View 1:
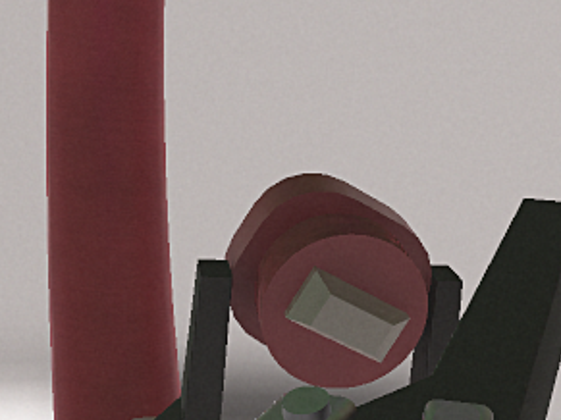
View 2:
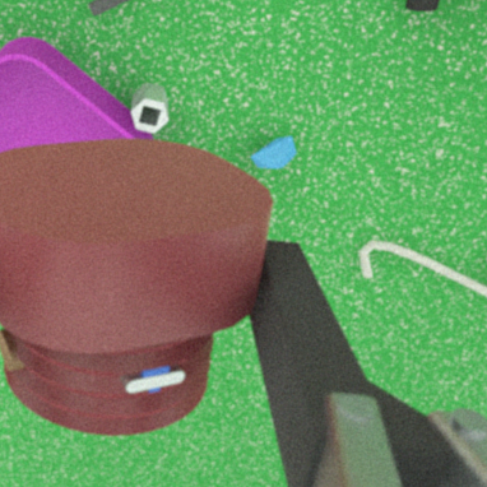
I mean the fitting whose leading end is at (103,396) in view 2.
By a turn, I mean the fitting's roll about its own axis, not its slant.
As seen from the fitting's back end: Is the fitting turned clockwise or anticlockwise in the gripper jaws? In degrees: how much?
Anticlockwise, 26°
